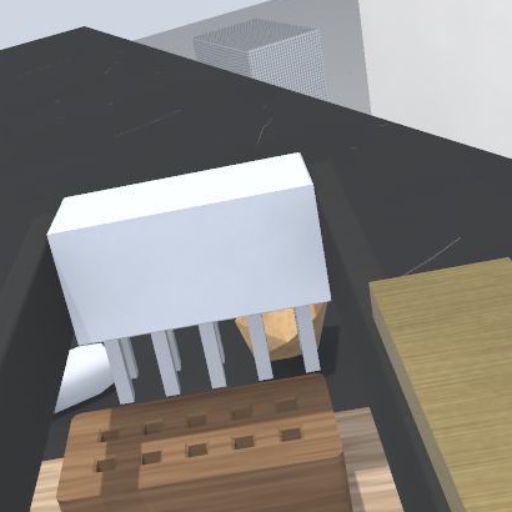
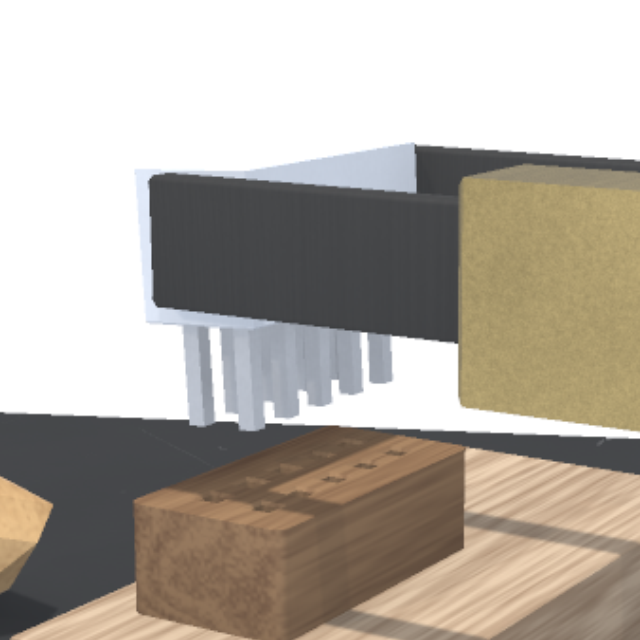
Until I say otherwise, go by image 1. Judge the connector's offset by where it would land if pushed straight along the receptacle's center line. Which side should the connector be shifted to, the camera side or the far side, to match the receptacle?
The camera side, 5.0 mm.
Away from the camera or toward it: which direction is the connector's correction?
Toward the camera.
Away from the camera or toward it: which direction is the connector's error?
Away from the camera.
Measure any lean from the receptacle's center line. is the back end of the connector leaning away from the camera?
yes
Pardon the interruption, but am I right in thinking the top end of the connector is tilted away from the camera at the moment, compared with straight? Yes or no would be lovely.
Yes
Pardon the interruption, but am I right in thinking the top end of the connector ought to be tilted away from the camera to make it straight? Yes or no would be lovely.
No
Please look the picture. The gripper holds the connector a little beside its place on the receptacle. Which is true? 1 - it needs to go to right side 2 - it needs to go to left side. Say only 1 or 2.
2
